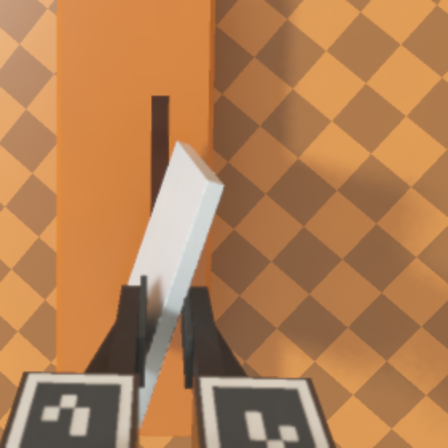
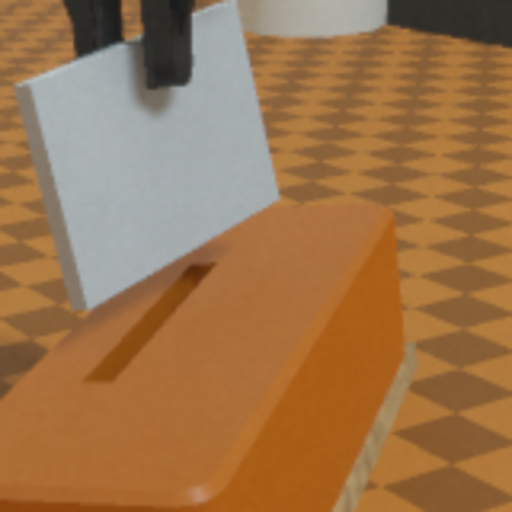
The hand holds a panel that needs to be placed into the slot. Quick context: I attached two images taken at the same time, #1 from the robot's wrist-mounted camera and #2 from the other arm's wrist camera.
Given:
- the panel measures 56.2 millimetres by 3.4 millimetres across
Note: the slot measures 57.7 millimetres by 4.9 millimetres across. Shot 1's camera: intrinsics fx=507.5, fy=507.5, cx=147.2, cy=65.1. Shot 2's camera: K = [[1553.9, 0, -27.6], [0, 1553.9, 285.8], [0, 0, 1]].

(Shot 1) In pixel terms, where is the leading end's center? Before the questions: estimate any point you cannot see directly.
(147, 246)

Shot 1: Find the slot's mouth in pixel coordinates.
(159, 201)

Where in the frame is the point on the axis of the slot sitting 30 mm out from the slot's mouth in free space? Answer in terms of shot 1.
(159, 247)

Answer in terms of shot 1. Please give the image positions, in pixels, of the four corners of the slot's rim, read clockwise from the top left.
(151, 95), (169, 95), (167, 306), (149, 305)

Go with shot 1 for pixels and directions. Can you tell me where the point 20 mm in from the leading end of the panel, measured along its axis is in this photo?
(156, 284)

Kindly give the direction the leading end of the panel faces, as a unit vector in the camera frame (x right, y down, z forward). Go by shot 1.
[-0.09, -0.05, 0.99]

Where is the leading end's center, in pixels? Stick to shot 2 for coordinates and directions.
(182, 252)

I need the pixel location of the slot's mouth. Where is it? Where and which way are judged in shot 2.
(156, 317)

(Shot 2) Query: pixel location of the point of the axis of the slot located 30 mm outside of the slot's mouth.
(133, 140)

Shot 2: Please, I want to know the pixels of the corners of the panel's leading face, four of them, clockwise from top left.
(71, 311), (263, 201), (279, 200), (88, 311)

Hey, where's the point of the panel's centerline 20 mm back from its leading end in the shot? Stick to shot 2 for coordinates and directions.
(155, 138)

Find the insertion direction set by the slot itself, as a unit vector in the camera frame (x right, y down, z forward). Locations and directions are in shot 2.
[0.16, 0.95, 0.28]

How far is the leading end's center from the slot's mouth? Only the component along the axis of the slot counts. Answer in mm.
8.3 mm

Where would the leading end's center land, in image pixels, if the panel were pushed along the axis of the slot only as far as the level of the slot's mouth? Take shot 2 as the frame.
(188, 299)

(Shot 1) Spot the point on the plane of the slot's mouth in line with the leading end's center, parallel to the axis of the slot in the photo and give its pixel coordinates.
(148, 234)

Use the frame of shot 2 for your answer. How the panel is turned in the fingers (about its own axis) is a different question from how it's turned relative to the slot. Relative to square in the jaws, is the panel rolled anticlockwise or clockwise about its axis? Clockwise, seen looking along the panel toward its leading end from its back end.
clockwise

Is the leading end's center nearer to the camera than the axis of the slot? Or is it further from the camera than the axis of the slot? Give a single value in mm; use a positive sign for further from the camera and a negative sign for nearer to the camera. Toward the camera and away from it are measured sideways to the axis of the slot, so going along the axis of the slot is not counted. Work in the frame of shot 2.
7.4

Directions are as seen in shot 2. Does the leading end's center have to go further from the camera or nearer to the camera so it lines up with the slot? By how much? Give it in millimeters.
7.4 mm nearer

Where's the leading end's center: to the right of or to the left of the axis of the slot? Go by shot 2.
right

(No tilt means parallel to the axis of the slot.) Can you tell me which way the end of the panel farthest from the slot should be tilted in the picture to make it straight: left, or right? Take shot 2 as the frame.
Right

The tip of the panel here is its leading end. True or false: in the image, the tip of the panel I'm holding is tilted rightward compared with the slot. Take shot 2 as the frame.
True

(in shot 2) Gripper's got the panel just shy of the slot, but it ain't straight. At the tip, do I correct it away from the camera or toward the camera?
Away

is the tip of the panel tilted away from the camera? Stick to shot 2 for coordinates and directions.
no

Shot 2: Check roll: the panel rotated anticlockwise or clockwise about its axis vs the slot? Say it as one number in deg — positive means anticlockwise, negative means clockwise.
-18.3

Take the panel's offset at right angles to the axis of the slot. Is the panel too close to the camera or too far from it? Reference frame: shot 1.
Too far

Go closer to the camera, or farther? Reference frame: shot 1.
Closer.
